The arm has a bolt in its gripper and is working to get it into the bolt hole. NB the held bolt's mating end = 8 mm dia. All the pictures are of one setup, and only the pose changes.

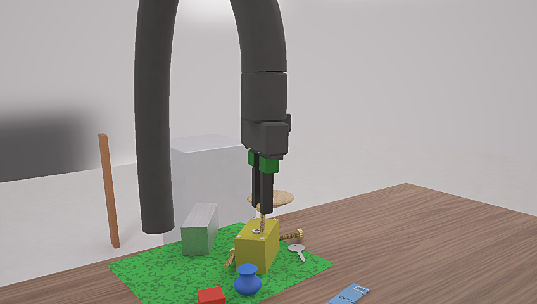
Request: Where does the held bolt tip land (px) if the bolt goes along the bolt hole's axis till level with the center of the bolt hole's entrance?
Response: [262, 232]

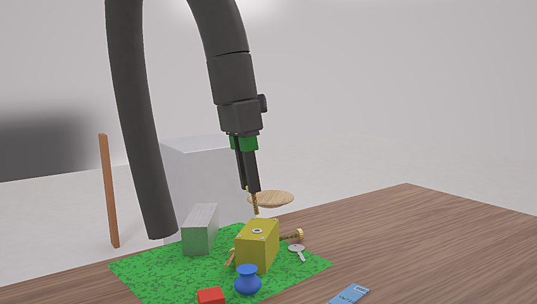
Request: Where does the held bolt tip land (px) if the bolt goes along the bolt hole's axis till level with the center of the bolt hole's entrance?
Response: [257, 230]

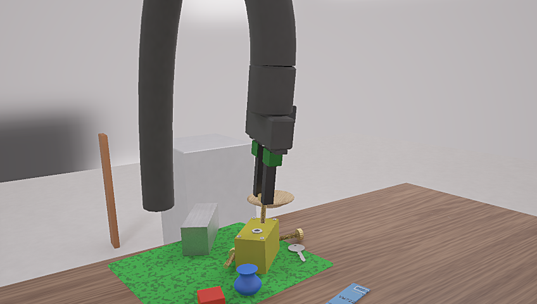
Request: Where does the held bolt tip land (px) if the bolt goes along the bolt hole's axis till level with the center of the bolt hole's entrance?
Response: [262, 229]

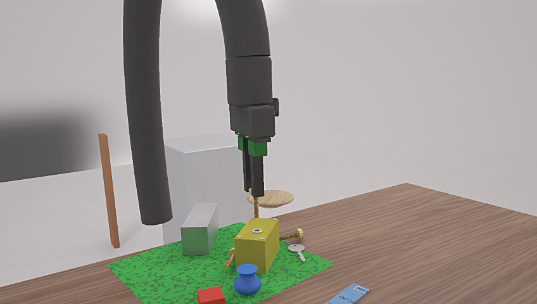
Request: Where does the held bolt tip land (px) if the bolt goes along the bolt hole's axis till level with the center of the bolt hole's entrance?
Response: [257, 230]

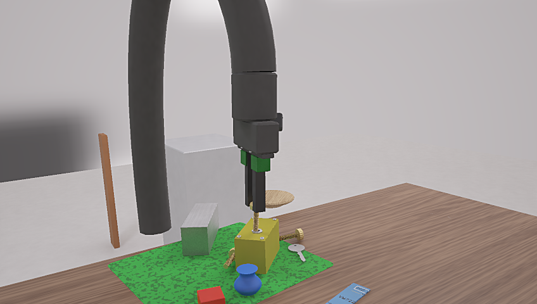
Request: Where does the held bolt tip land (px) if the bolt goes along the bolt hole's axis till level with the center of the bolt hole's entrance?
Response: [255, 230]

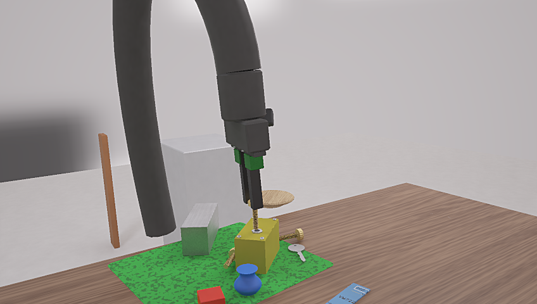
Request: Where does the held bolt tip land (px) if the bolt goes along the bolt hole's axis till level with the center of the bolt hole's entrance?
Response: [255, 230]

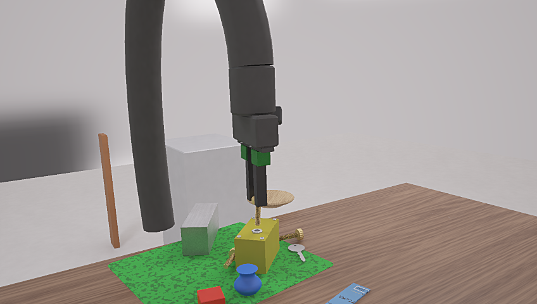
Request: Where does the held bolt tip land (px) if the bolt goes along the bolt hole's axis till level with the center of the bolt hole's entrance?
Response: [257, 230]
